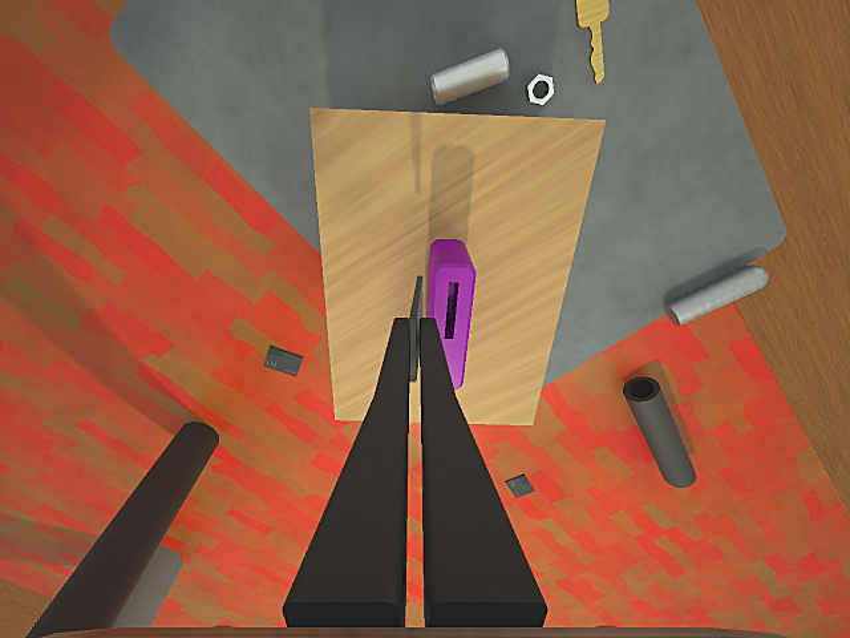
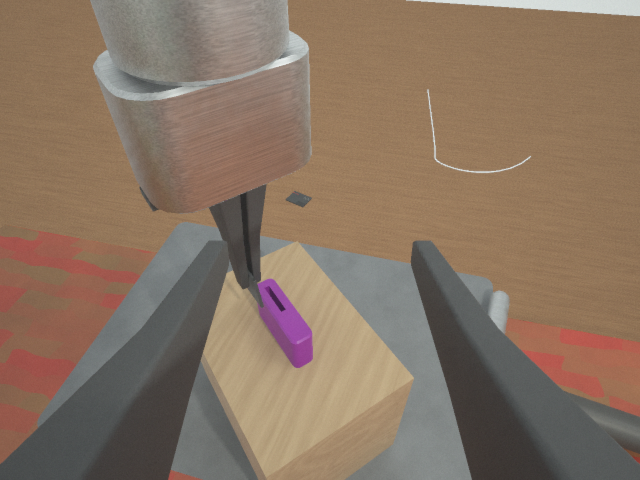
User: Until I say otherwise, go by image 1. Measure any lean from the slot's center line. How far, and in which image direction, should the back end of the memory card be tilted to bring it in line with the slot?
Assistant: 5° to the right
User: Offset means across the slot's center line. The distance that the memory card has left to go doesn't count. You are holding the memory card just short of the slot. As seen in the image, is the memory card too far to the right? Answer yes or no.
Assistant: No
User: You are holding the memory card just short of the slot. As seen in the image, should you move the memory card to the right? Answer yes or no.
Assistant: Yes
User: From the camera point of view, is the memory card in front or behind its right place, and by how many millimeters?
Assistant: In front, 7.6 mm
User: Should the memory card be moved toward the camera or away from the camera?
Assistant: away from the camera
